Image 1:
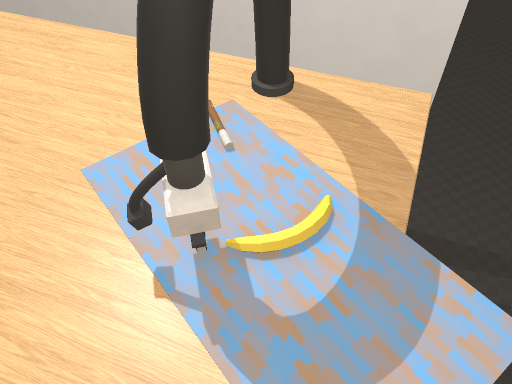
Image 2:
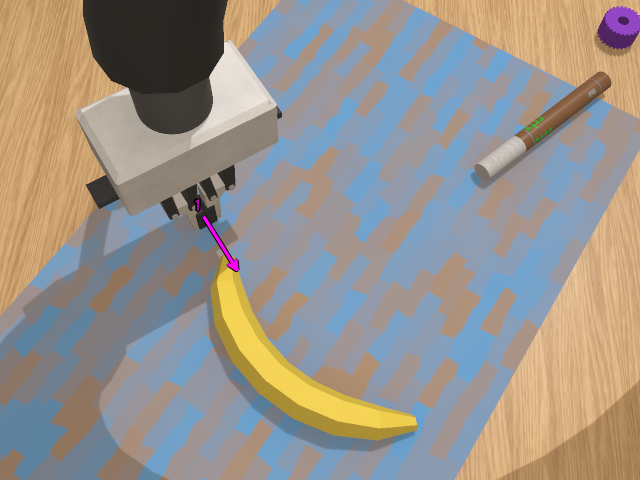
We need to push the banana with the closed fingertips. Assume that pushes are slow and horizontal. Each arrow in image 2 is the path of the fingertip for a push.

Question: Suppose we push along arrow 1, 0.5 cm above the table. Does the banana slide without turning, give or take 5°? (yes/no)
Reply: yes
